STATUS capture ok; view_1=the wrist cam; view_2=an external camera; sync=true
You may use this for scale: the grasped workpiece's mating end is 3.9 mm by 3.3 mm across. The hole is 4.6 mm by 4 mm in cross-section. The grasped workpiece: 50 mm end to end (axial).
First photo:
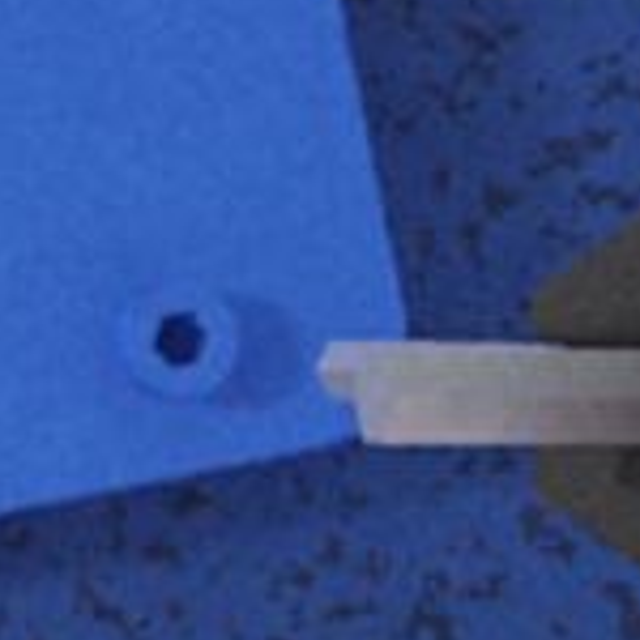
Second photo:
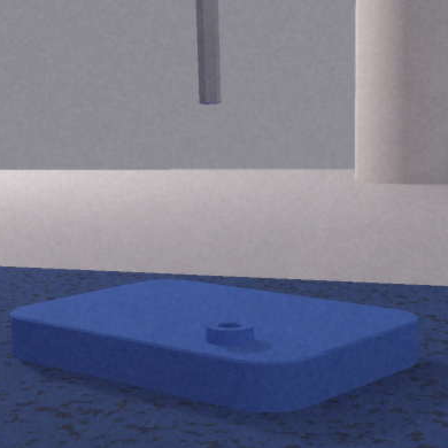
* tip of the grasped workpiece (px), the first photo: (346, 369)
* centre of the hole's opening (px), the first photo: (182, 340)
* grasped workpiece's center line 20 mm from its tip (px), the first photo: (493, 377)
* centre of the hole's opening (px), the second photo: (229, 325)
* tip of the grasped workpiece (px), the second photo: (210, 103)
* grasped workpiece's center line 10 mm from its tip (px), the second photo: (208, 45)
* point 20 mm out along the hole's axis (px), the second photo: (228, 216)
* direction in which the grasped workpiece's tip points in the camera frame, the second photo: [0.04, 0.97, 0.22]
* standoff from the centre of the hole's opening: 40.0 mm
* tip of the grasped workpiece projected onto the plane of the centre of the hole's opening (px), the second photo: (213, 326)
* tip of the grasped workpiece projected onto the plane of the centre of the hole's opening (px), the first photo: (168, 379)
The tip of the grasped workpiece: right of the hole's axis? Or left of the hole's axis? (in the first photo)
left
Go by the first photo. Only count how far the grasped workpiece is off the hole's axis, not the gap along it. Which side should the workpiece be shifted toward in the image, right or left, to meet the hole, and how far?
Right, 1.1 mm
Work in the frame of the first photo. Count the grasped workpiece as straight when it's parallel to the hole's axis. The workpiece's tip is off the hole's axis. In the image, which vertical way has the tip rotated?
Up
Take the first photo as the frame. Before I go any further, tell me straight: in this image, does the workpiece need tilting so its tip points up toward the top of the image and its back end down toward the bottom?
No
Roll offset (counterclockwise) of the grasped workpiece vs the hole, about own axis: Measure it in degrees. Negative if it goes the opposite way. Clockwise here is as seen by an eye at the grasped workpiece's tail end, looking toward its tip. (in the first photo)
-11
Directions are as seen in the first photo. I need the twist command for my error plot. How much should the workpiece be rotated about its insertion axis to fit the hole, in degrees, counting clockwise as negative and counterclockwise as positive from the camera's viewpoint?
11°
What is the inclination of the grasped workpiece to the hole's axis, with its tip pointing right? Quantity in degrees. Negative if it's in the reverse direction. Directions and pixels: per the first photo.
-1
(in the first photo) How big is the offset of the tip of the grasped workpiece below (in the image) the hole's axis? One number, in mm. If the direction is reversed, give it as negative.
3.0
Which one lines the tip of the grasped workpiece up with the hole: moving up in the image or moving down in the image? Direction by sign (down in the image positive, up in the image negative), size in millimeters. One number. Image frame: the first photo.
-3.0
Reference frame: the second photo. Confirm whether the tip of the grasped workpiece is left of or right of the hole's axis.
left
